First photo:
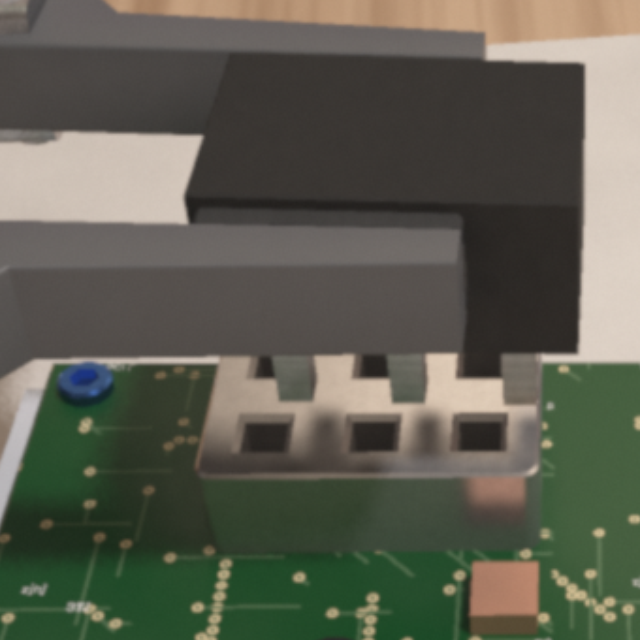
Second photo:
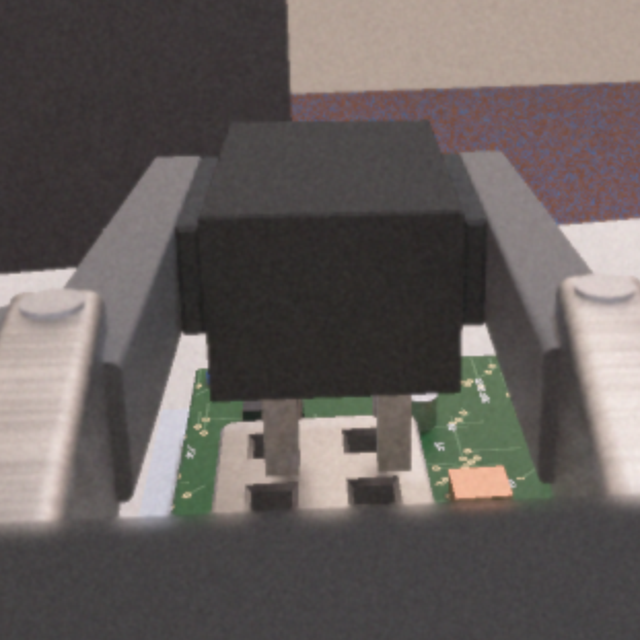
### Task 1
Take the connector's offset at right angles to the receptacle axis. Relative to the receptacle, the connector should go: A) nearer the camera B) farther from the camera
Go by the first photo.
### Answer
B
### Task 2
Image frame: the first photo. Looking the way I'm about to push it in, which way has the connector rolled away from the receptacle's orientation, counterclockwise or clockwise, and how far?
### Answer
Clockwise, 1.6°.
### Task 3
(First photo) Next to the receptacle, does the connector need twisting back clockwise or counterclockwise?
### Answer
counterclockwise
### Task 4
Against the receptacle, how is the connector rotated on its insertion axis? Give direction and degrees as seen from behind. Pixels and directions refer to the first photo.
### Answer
Clockwise 1.6°
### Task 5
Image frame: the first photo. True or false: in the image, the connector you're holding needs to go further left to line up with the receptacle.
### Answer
True
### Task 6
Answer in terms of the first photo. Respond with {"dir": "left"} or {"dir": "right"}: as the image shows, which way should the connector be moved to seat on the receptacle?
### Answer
{"dir": "left"}
